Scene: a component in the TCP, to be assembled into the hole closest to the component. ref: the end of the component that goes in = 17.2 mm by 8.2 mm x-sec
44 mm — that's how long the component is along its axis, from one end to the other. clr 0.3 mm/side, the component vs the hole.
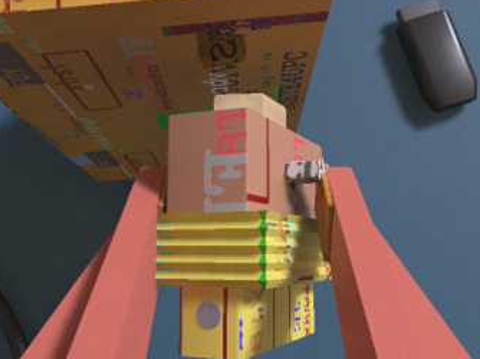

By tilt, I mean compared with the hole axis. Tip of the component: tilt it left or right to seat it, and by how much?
Left by 6°
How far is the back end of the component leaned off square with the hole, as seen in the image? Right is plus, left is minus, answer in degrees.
-6°
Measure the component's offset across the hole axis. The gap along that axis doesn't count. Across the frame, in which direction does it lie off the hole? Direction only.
right
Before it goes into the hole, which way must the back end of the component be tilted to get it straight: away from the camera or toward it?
The back end must be tilted 5° toward the camera.
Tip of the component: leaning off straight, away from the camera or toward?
Toward
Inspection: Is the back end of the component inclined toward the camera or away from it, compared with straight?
The back end is inclined 5° away from the camera.
